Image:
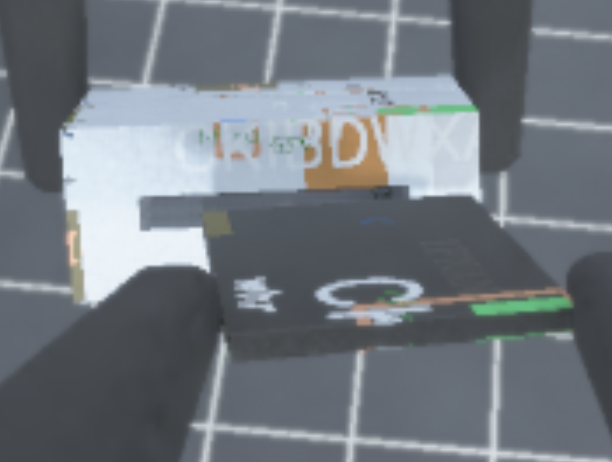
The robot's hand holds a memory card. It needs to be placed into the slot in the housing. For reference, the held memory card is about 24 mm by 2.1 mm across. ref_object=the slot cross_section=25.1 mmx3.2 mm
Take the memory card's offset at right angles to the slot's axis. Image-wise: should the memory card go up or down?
Down
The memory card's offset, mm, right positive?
5.6 mm
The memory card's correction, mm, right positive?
-5.6 mm
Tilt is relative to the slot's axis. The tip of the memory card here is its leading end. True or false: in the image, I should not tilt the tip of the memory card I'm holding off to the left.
True
